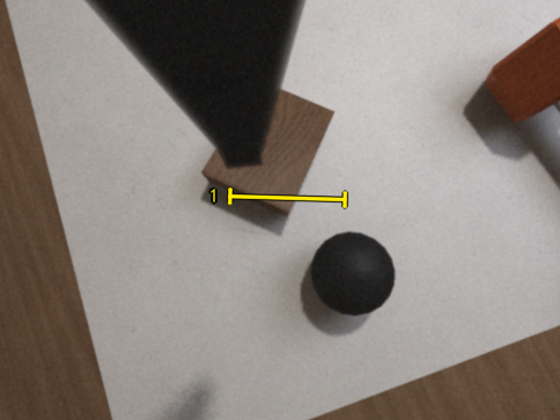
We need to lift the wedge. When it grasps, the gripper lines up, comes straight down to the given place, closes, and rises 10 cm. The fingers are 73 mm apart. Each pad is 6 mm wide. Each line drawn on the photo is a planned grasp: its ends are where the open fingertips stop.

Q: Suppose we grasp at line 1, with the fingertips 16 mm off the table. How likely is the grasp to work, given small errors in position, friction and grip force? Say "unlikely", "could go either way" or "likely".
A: unlikely
